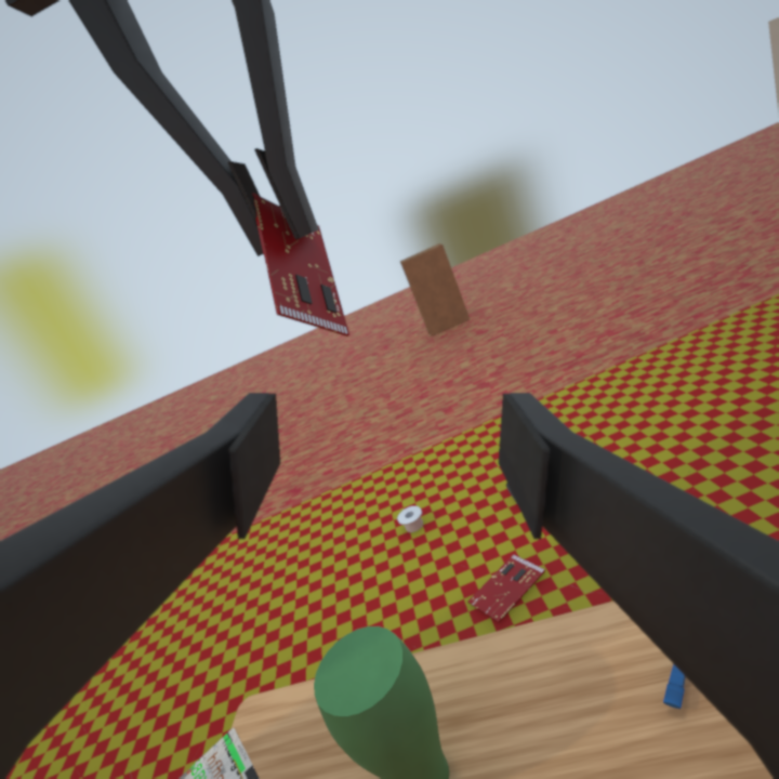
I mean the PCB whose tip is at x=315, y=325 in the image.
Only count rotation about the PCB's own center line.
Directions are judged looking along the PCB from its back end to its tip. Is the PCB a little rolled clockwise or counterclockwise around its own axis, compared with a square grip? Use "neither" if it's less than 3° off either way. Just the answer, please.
Clockwise
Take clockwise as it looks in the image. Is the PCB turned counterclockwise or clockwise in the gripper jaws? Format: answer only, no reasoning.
Counterclockwise
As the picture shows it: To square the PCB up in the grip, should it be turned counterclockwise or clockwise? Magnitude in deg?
Clockwise, 26°
